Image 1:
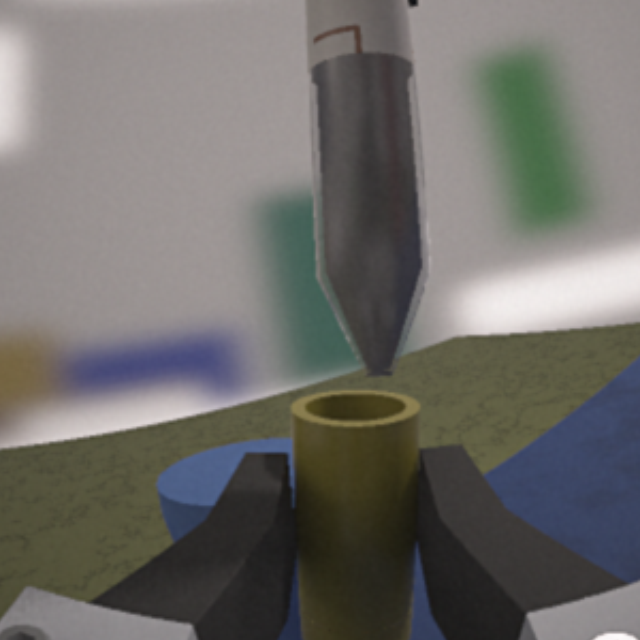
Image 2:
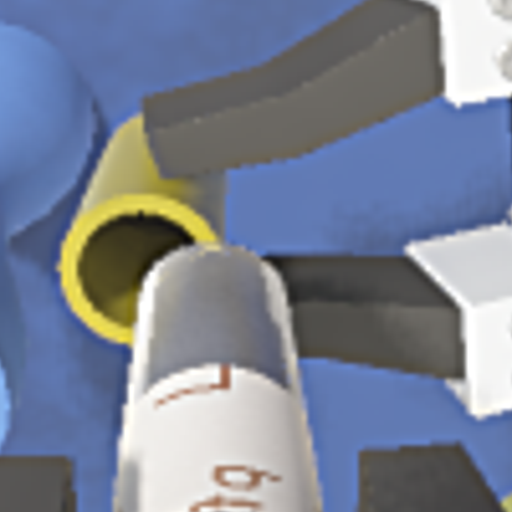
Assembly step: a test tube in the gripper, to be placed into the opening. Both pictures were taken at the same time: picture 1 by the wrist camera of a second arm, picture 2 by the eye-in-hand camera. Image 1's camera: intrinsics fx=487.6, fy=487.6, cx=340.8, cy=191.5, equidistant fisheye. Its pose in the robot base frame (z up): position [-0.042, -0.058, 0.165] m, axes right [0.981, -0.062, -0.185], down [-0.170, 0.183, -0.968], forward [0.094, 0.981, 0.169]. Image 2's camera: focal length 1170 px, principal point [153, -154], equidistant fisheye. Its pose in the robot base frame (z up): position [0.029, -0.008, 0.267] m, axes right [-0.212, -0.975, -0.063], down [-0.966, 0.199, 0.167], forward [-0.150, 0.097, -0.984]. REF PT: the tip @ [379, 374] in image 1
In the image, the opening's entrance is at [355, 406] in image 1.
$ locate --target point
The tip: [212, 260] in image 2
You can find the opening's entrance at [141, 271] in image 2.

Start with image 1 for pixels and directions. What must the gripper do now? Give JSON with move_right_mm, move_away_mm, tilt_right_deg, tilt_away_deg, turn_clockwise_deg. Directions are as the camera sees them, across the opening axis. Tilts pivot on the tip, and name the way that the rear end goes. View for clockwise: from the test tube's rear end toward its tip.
{"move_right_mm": -3.4, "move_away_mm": 8.8, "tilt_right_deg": 2, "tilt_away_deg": 1, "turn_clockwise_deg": 0}
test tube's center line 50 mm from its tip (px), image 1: [357, 19]
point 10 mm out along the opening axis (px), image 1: [354, 343]
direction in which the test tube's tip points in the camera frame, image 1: [0.05, 0.99, -0.13]
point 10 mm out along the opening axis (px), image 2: [134, 302]
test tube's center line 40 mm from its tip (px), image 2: [215, 439]
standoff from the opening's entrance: 7.1 mm
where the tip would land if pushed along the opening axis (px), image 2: [213, 240]
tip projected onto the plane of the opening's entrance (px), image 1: [379, 423]
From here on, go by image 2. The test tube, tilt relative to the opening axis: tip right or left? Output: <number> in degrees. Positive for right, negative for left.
-2
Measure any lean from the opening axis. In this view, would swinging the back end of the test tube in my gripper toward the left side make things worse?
No
